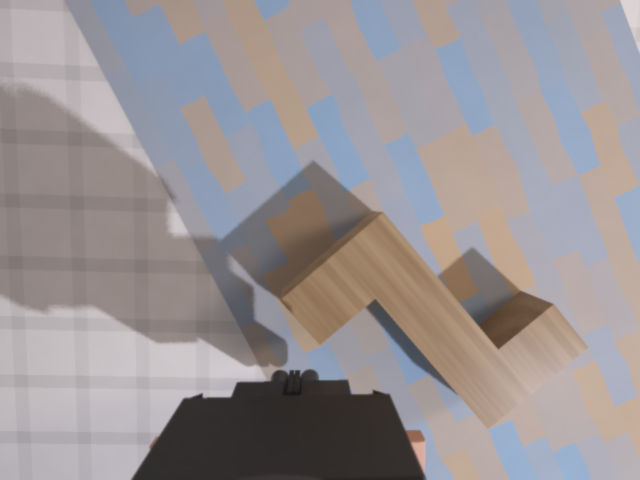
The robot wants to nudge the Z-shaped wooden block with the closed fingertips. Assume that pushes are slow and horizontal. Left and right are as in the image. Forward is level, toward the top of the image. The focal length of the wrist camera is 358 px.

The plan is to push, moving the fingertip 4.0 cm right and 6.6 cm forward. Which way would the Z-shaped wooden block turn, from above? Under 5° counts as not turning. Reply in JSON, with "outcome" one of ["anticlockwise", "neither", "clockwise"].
{"outcome": "clockwise"}
